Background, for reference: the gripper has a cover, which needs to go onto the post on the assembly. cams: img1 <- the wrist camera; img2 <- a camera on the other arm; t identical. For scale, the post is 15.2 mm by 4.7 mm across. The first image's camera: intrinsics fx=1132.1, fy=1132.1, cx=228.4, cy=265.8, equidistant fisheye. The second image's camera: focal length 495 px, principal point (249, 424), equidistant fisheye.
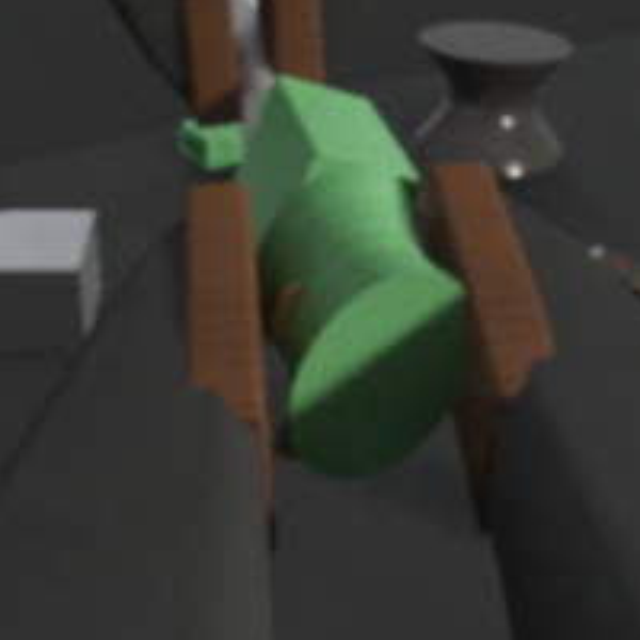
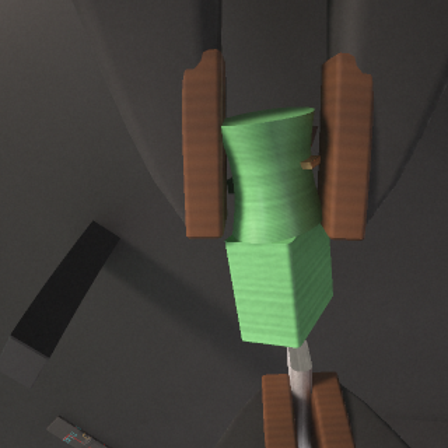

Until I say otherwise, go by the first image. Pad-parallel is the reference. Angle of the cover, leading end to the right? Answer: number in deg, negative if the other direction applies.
-8
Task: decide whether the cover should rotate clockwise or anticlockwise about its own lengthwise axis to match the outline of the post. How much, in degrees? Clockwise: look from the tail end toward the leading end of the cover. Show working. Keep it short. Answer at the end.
Across its leading end, its midline runs from (241, 158) to (336, 183)
Matched to the post, that would run from (238, 179) to (340, 163)
So it's rolled about 25° clockwise
=> 25 deg anticlockwise
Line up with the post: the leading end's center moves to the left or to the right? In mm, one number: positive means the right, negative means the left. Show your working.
Leading end at (289, 171), post at (265, 141)
Gap along the axis ≈ 10.1 mm
Pushed straight on, it lands at (279, 131)
Its miss has a component of 15.8 px to the right
Scale that way ≈ 7.63 px/mm
Offset = 15.8 / 7.63 = 2.1 mm
=> -2.1
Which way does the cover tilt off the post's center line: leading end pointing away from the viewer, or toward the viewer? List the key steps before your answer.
Leading end at (289, 171)
30 mm back along its center line: (349, 304)
If it were straight, that would be at (328, 320)
The difference has a component of 9.7 px toward the viewer
At about 7.67 px/mm, that's 9.7 / 7.67 = 1.3 mm
Its tail end leans asin(1.3 / 30) = 2° that way, so its leading end points away from the viewer
=> away
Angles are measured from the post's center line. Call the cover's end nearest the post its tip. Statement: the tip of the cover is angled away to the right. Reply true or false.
false
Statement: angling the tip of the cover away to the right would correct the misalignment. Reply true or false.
true
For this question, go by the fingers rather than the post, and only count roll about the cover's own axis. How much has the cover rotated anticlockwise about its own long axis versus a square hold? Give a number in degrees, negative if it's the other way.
-25
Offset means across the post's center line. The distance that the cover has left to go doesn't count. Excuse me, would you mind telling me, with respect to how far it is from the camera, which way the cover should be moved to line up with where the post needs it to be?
Farther from the camera
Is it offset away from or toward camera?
Toward
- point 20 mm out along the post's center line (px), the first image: (285, 224)
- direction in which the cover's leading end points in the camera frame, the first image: [-0.16, -0.52, 0.84]
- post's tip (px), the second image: (299, 354)
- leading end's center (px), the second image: (290, 316)
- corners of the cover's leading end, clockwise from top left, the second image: (282, 290), (334, 295), (300, 349), (240, 341)
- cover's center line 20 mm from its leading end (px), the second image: (280, 229)
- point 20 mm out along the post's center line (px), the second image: (297, 271)
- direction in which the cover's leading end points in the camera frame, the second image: [0.14, 0.74, 0.66]
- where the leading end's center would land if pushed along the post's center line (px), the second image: (291, 357)
